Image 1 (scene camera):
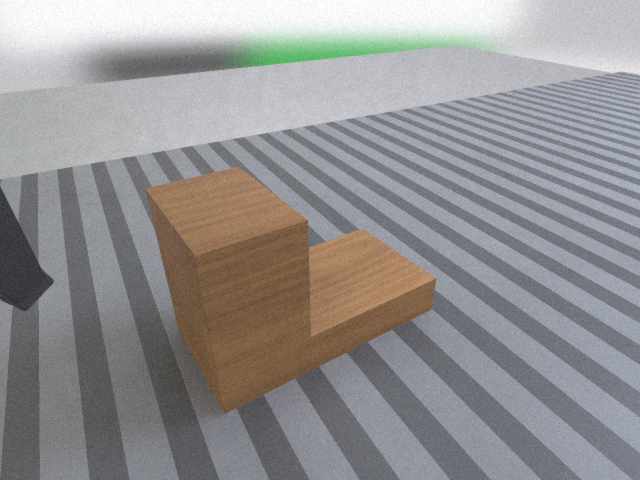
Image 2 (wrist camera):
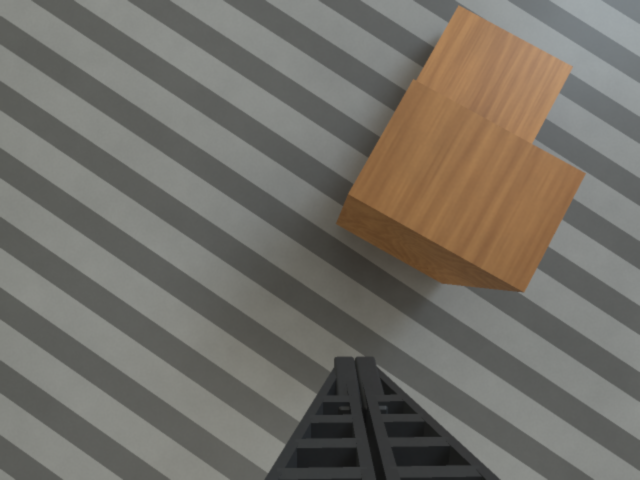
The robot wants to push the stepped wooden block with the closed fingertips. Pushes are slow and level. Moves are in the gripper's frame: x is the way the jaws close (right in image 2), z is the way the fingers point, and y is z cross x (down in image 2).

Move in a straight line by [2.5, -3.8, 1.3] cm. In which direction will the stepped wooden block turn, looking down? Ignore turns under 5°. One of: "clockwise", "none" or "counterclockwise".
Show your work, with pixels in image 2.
The push goes from [353, 372] to [438, 223].
In image 2, it goes mostly up.
The center of mass is at [445, 171]. Projected to the push's height, it's at [478, 145].
The push's line passes through the center of mass.
Pushing up, through the center of mass, slides it with almost no turn.
Answer: none

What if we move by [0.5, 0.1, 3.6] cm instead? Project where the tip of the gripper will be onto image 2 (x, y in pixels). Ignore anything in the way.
[357, 317]

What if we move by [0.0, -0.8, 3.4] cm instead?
[345, 295]

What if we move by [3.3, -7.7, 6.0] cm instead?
[432, 93]
